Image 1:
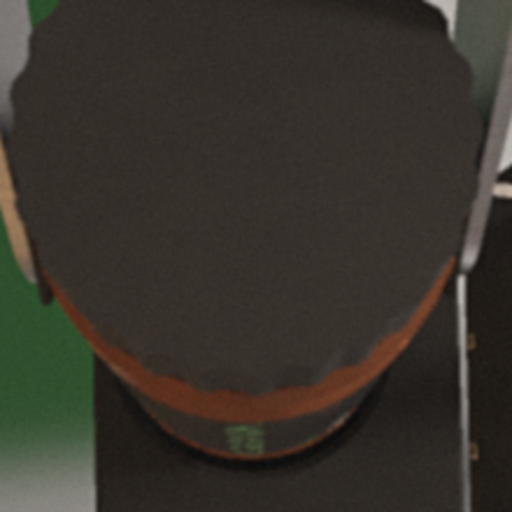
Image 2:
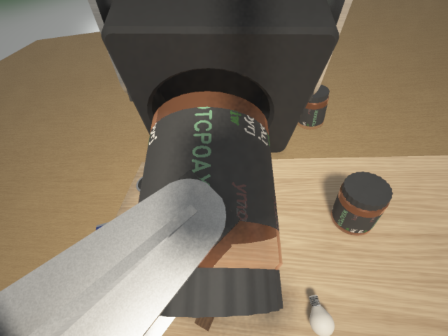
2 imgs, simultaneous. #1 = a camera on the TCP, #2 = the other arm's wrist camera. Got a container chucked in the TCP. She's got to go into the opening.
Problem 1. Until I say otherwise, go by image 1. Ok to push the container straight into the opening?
Yes. It's lined up and straight, so push it straight in.
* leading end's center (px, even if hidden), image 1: [250, 328]
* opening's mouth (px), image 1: [250, 337]
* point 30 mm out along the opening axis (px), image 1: [250, 296]
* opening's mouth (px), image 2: [211, 119]
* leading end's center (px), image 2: [210, 130]
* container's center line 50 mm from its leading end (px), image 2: [208, 225]
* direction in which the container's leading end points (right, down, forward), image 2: [0.00, -0.90, 0.44]
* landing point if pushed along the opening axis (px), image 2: [211, 119]
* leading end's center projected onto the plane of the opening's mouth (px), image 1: [250, 336]
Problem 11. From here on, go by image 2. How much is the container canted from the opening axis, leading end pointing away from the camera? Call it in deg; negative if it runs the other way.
0
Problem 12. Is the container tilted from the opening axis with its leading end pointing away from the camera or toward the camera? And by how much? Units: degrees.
0°
